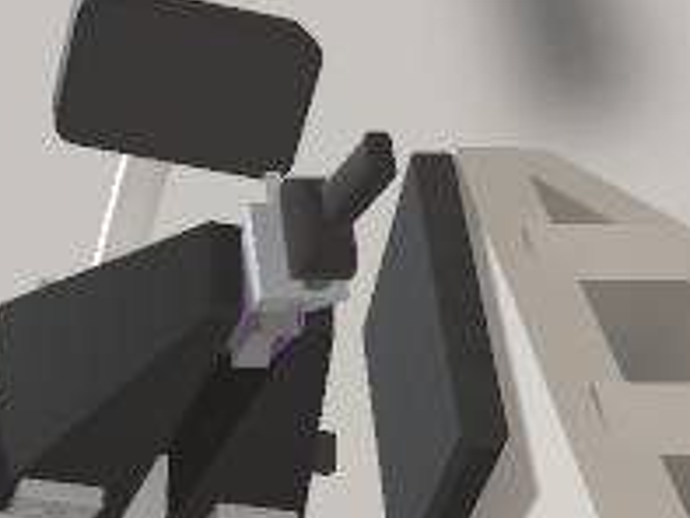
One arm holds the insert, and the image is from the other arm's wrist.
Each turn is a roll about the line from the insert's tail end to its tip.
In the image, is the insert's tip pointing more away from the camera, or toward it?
toward
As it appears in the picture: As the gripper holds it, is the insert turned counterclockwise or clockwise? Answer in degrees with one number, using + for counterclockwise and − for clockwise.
8
